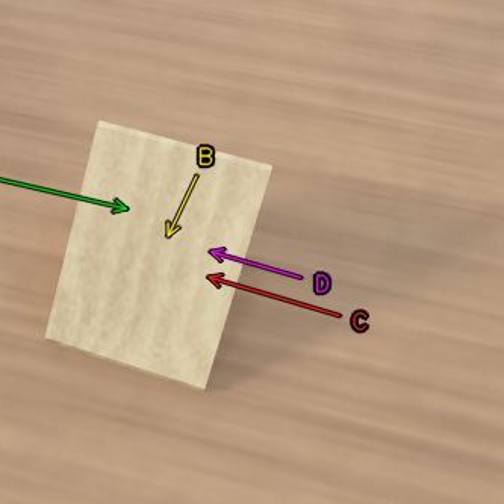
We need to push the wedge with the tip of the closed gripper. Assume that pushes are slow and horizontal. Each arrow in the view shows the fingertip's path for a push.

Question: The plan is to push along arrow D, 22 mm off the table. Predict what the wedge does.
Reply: It slides along with almost no turn.
